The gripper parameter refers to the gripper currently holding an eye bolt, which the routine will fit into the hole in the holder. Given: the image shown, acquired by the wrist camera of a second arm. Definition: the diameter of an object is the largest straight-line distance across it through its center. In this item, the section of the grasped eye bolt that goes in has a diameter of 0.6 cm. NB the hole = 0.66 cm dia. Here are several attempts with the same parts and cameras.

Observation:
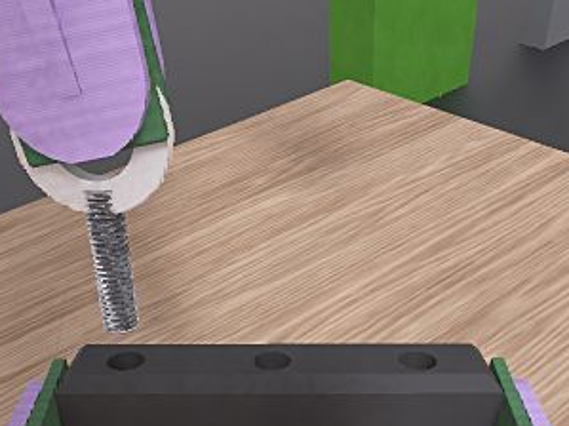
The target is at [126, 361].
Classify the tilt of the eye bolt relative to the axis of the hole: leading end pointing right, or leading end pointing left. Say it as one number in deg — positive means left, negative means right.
0

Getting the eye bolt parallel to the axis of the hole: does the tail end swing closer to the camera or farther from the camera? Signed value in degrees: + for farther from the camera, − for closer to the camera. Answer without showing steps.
0

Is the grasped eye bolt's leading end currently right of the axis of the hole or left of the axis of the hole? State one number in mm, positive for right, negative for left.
+0.1

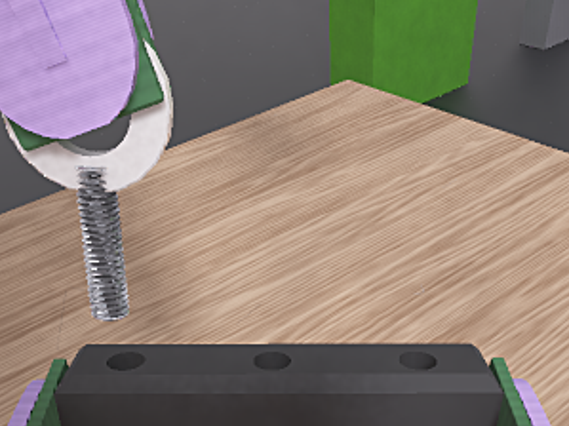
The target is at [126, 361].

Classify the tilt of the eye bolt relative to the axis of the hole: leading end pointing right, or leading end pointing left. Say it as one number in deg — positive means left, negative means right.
+2

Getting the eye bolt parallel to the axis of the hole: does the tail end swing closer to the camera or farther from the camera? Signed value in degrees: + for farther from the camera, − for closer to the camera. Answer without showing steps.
0

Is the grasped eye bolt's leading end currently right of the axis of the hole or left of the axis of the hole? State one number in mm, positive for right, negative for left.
-1.3

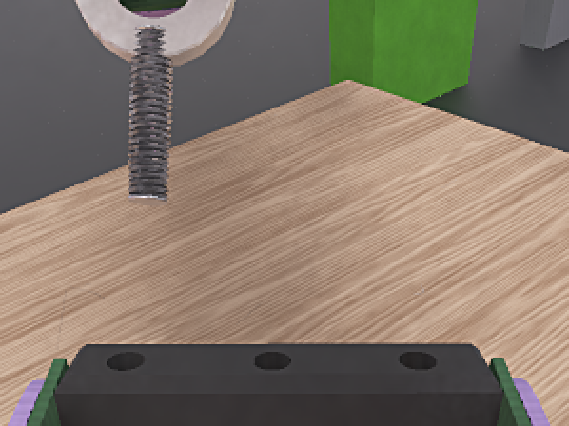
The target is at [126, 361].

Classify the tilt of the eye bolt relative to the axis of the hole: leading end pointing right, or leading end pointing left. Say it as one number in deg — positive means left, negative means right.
+9

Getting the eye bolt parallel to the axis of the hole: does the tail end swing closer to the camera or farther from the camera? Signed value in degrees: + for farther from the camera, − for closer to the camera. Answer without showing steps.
-25

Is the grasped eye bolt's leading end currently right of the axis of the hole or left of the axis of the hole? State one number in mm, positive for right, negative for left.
+6.5

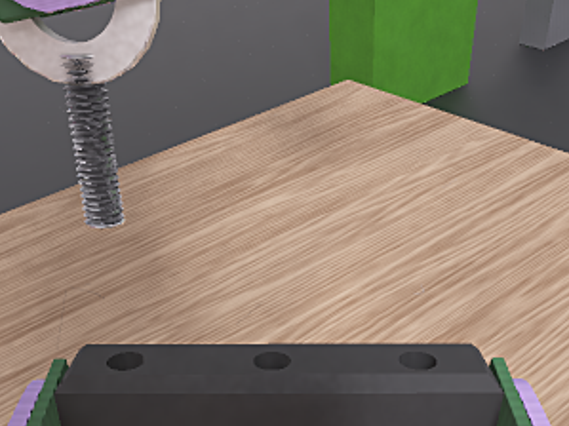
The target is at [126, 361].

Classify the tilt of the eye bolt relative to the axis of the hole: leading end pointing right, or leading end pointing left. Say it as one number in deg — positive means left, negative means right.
0

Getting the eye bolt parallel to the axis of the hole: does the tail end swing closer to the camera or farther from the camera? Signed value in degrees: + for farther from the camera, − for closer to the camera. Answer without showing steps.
0

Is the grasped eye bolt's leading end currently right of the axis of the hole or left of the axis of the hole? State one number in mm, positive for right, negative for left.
0.0

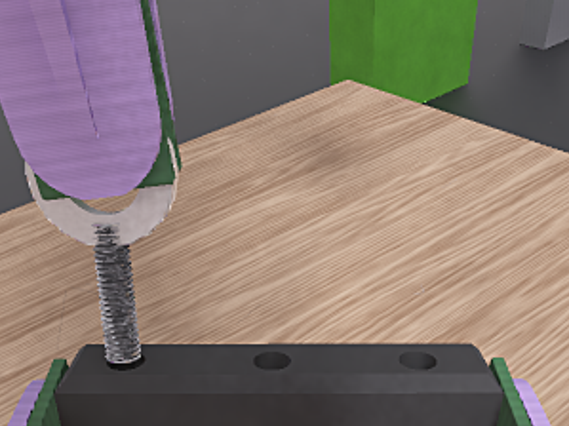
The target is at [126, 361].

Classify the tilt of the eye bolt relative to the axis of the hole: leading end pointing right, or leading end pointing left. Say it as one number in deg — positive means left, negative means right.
+2

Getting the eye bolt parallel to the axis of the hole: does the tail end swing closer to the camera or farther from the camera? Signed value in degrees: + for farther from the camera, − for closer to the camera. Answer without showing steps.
-8

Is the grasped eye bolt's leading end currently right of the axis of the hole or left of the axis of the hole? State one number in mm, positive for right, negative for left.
-0.3

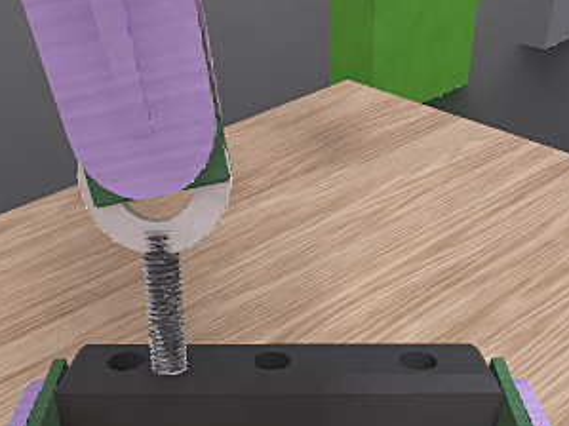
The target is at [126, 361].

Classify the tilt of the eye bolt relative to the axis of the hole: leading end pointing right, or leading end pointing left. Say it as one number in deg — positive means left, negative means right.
+2

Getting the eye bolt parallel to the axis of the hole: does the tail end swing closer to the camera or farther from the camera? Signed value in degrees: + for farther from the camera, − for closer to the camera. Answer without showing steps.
-10

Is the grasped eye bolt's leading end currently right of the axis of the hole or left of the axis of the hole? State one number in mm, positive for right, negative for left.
+7.0

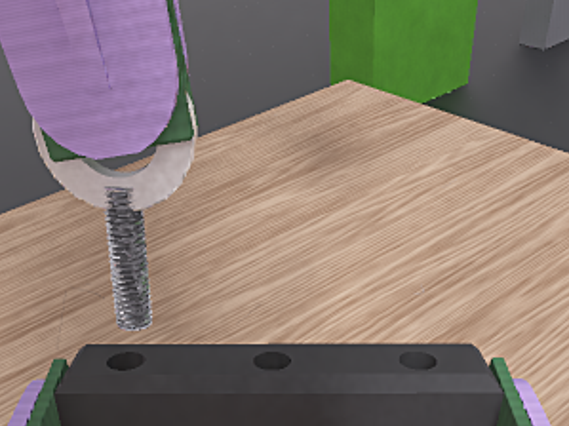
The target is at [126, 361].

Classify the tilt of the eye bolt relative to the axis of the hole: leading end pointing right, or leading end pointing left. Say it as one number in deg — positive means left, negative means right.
+2

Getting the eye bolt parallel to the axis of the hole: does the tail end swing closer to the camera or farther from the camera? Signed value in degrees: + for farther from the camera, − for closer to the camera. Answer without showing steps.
+1

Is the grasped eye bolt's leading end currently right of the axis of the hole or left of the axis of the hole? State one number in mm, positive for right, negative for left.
+2.3
